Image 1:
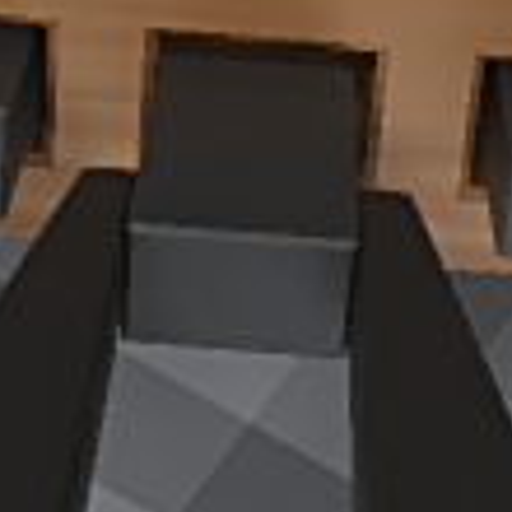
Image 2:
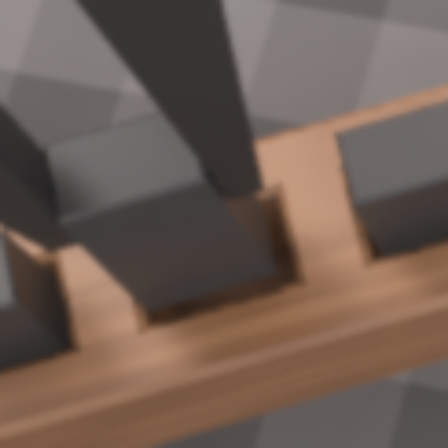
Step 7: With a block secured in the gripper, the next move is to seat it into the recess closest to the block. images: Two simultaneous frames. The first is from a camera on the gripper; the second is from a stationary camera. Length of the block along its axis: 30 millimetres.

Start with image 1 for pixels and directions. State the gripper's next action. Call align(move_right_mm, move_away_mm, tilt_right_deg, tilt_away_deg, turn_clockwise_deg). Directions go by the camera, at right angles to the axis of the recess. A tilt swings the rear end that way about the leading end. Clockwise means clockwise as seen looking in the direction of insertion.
align(0.7, 0.1, 0, 0, 0)
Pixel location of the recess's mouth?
(261, 112)
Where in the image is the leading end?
(253, 111)
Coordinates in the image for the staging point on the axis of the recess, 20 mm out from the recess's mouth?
(253, 227)
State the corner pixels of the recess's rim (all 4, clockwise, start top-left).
(155, 38), (378, 56), (364, 183), (147, 166)
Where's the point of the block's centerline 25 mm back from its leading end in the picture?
(240, 260)
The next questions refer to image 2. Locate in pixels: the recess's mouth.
(211, 257)
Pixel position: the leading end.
(204, 257)
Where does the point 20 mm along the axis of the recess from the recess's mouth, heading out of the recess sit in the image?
(159, 194)
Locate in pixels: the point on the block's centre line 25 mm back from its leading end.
(137, 178)
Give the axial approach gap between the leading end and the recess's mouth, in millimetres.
0.2 mm
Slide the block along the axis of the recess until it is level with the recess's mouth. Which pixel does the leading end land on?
(205, 258)
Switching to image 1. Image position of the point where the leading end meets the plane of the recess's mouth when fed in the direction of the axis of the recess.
(253, 110)
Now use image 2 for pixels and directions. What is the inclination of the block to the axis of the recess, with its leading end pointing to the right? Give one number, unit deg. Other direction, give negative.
0
